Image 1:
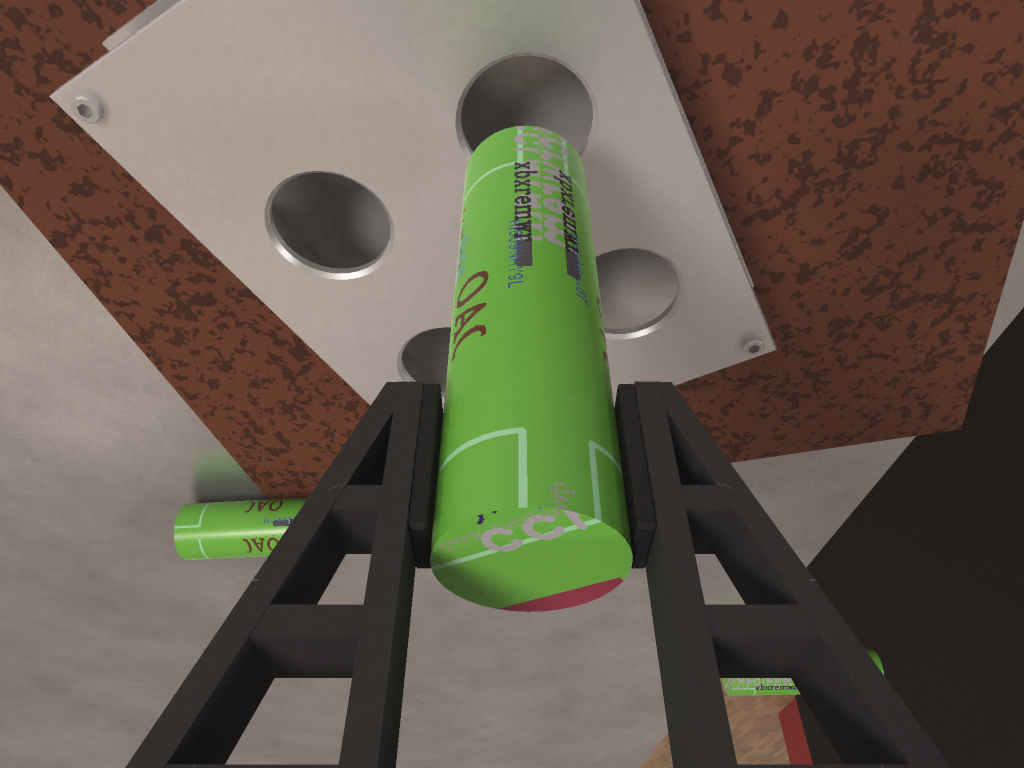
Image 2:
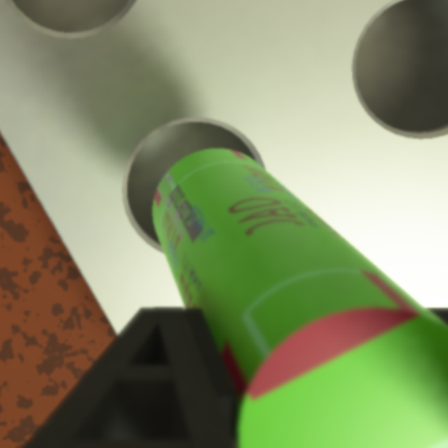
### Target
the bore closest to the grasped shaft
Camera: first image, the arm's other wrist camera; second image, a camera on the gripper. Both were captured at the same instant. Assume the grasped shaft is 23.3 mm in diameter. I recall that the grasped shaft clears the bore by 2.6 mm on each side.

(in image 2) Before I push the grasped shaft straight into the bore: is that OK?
Yes. It's lined up and straight, so slide it straight in.
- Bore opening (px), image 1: (527, 125)
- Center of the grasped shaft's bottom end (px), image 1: (524, 182)
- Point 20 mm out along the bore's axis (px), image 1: (528, 174)
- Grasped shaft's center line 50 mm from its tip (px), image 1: (527, 363)
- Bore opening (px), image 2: (195, 189)
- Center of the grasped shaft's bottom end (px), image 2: (215, 210)
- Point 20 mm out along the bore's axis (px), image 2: (209, 212)
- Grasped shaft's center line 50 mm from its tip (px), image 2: (280, 303)
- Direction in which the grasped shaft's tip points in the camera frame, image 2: [0.00, -0.17, 0.98]
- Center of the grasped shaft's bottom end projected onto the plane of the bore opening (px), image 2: (198, 185)
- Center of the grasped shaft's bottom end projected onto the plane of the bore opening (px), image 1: (523, 129)
